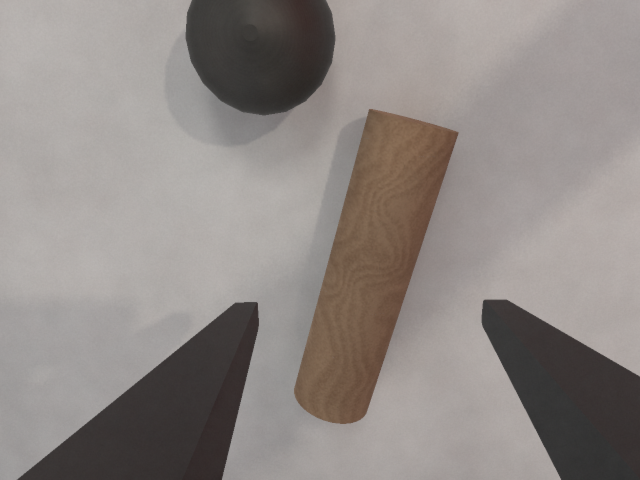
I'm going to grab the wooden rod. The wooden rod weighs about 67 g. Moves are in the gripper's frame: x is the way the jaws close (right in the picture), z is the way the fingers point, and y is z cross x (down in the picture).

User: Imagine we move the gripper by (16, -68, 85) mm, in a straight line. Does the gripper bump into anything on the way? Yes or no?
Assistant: Yes

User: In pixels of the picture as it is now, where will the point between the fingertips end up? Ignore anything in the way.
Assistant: (396, 64)

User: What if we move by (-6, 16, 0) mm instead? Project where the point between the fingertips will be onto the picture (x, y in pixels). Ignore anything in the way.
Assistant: (349, 360)

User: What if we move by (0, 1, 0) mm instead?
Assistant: (369, 313)
